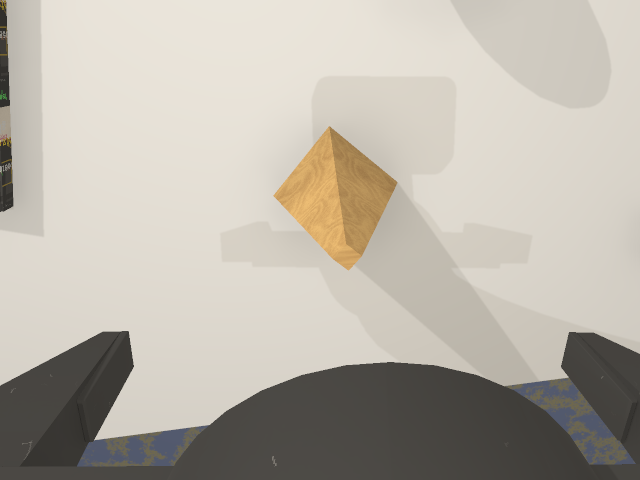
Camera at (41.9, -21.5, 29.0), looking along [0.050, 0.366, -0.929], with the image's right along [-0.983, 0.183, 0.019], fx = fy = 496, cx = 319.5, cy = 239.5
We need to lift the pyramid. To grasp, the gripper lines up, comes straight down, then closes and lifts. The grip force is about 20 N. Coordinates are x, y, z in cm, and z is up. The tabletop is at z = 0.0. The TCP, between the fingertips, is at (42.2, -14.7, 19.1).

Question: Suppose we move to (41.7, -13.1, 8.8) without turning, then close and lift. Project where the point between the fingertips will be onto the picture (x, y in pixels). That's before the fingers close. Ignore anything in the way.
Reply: (350, 243)

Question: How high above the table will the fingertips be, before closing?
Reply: 8.8 cm

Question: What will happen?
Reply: It's held firmly, and lifts cleanly.
